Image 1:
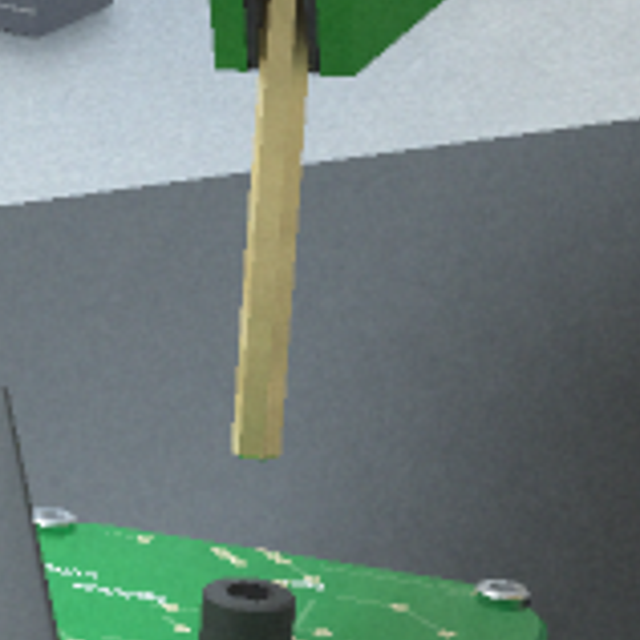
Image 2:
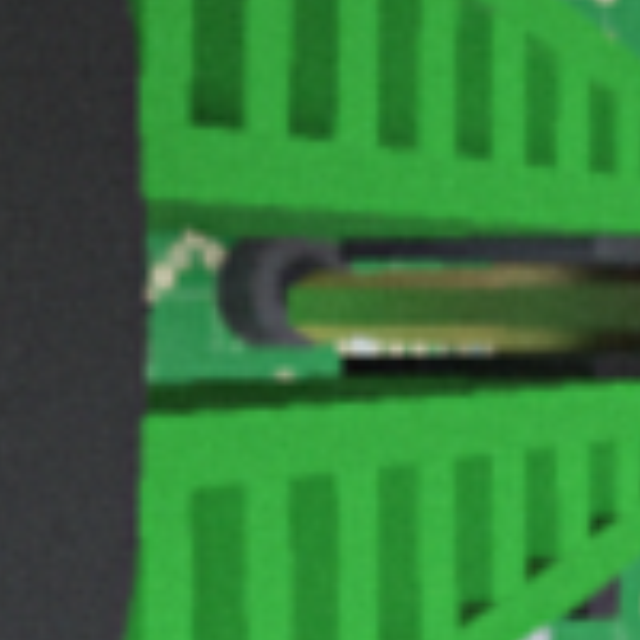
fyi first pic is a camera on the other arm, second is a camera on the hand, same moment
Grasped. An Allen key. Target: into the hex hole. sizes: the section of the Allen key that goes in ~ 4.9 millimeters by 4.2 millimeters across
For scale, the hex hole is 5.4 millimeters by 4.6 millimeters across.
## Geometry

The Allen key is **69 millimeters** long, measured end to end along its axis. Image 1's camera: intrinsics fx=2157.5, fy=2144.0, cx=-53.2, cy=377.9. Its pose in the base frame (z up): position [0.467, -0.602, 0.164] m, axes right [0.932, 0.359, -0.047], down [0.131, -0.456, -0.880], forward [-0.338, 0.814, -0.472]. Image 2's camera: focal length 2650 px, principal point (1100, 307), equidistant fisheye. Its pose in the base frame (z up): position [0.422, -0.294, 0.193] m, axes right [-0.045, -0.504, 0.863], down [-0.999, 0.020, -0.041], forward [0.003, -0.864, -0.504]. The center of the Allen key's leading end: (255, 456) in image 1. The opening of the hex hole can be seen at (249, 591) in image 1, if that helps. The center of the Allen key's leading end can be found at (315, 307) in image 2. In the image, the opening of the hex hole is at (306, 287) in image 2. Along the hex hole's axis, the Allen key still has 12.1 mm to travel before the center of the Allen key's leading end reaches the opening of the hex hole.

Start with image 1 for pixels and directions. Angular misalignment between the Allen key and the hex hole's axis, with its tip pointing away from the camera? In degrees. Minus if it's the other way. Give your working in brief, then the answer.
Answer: If it were straight, the Allen key would be seen about 74° from end-on
It's seen about 79° from end-on
Its tail end leans 79 - 74 = 5° away from the camera, so its tip points toward the camera
Final answer: -5
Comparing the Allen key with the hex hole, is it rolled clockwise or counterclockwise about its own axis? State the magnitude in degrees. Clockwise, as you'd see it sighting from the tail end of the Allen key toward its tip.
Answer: Clockwise, 2°
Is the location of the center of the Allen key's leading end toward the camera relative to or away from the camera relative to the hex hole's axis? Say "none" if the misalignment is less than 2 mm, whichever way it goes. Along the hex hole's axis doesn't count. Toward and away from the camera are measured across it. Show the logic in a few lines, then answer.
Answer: Image 1: tip at (255, 456), hex hole at (249, 591)
Image 2: tip at (315, 307), hex hole at (306, 287)
Let g be the gap along the axis, d the offset away from image 1's camera, and s the offset to the right in image 1
s ≈ -0.5 mm
In image 1 it looks 13.4 mm out along the axis: 0.94 g + 0.33 d = 13.4
In image 2 it looks 0.5 mm out along the axis: 0.47 g - 0.87 d - 0.14 s = 0.5
Solving: g = 12.1 mm, d = 6.1 mm
Final answer: Away
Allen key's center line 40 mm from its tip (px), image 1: (285, 48)
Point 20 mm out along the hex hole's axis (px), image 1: (266, 394)
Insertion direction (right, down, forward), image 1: [-0.05, 0.97, 0.25]
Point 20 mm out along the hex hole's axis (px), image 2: (440, 275)
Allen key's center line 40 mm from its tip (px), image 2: (589, 307)
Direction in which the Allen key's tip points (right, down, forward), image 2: [-0.64, 0.00, 0.76]
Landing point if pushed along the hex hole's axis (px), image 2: (240, 312)
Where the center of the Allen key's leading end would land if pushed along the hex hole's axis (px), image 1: (246, 570)
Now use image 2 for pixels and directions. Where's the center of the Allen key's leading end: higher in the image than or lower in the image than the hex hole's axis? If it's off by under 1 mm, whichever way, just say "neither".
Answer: Lower
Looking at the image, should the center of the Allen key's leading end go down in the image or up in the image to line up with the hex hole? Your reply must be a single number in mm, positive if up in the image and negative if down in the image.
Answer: 1.5
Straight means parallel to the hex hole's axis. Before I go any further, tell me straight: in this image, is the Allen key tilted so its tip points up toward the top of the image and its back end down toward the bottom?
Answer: Yes
